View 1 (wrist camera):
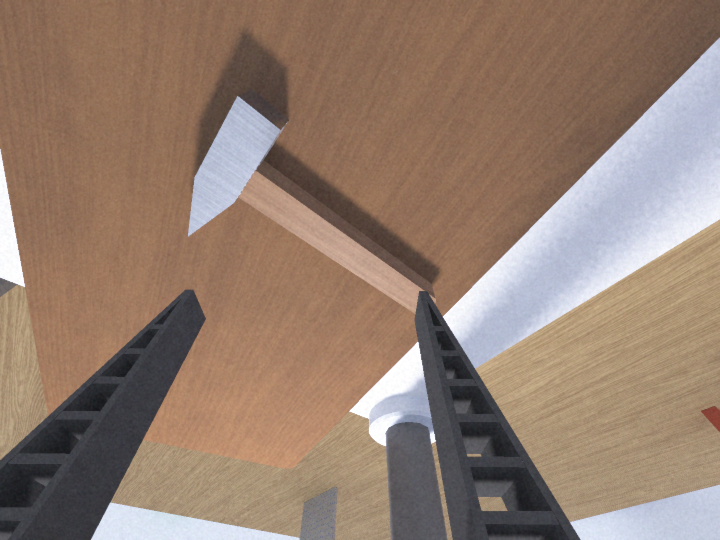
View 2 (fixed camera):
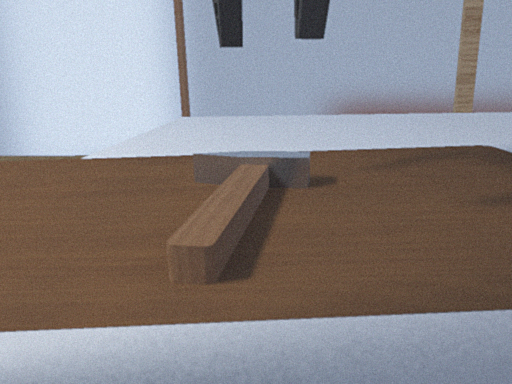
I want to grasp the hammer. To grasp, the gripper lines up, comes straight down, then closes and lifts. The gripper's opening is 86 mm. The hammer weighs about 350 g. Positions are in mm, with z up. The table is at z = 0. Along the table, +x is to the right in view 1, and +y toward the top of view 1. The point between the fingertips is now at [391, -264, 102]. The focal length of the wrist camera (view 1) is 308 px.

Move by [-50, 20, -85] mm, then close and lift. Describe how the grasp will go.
It's held firmly, and lifts cleanly.

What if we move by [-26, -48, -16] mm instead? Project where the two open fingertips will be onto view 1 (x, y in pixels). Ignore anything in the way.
[191, 349] and [353, 350]

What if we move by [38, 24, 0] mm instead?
[287, 254] and [534, 256]

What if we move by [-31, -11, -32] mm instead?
[172, 274] and [343, 276]

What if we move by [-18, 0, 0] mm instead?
[155, 304] and [371, 306]

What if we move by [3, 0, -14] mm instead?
[219, 281] and [418, 283]

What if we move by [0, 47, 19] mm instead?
[111, 221] and [447, 224]

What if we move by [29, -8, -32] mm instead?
[290, 270] and [463, 271]

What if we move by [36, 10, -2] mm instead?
[288, 282] and [514, 283]
